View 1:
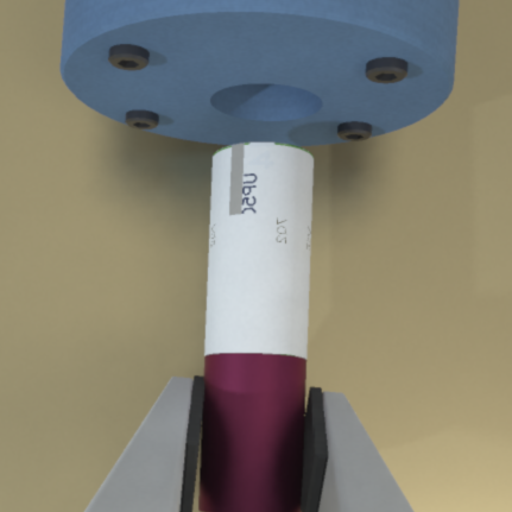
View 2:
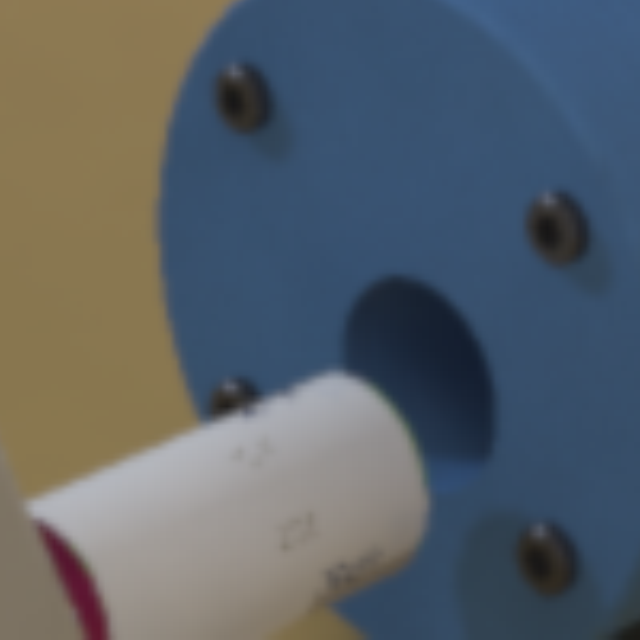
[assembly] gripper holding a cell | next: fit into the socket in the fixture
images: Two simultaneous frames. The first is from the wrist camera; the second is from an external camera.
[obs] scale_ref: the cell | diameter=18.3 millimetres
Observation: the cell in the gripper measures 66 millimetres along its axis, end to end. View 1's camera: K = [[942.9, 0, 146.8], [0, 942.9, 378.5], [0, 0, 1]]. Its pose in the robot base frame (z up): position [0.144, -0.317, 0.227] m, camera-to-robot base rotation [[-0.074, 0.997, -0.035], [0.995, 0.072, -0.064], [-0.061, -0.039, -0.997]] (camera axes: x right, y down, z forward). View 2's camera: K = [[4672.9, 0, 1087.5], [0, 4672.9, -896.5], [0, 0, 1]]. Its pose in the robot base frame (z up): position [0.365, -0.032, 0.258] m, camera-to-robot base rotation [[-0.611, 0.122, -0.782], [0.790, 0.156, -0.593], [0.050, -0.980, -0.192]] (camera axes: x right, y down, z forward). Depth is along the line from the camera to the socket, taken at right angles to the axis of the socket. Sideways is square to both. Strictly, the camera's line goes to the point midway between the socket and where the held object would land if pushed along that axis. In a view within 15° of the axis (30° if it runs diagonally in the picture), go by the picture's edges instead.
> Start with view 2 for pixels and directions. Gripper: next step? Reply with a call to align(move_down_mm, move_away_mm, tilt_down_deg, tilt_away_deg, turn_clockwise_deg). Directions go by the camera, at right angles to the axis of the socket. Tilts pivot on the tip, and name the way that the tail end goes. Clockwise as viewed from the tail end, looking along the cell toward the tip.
align(-4.9, -3.0, 1, 3, 0)
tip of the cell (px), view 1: (263, 156)
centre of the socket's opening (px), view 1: (266, 103)
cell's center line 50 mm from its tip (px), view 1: (252, 430)
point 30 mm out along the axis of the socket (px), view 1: (254, 271)
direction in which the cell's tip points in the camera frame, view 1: [0.05, -1.00, 0.07]
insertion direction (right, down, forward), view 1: [0.07, -1.00, 0.03]
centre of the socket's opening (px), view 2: (418, 383)
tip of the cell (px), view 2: (355, 474)
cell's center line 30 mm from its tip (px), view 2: (100, 592)
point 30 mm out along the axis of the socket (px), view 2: (162, 502)
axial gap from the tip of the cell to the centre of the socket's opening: 8 mm
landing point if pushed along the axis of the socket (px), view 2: (420, 443)
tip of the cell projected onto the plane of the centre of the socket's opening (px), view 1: (266, 113)
